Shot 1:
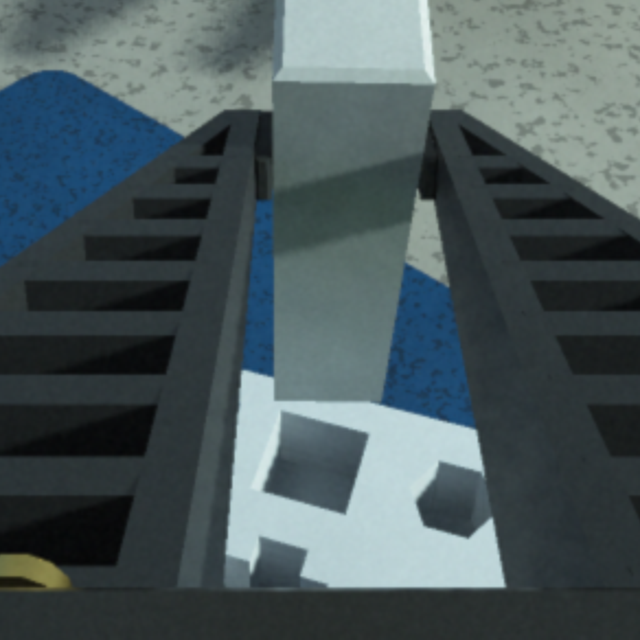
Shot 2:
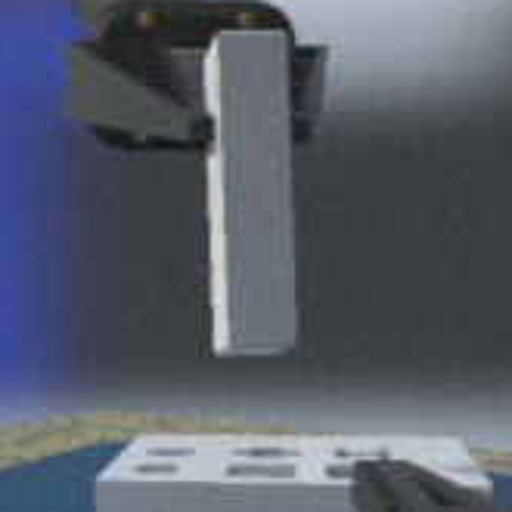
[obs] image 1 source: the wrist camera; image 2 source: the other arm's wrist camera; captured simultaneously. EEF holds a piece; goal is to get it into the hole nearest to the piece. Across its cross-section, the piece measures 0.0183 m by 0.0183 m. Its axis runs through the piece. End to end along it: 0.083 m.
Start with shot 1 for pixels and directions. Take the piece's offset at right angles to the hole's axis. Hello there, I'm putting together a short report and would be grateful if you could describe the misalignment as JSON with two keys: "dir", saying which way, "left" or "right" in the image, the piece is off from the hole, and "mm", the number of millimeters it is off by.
{"dir": "right", "mm": 1.9}

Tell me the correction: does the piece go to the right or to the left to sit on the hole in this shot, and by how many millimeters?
To the left, 1.9 millimeters

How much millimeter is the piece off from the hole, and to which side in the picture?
1.9 mm to the right

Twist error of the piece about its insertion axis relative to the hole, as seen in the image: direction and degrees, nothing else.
counterclockwise 16°

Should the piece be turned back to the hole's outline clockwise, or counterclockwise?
clockwise

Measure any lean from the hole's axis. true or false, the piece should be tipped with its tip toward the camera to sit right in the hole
true
